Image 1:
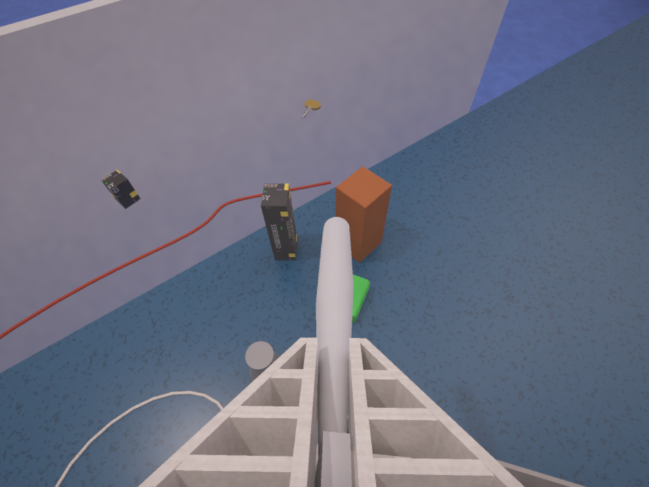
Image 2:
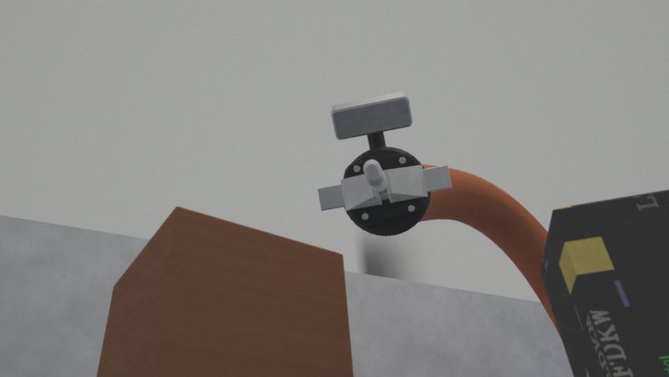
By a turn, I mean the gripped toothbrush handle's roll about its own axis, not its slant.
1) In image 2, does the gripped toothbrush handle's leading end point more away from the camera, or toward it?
toward
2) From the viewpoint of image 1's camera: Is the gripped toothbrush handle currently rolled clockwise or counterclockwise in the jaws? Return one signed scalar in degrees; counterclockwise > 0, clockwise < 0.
-7.4
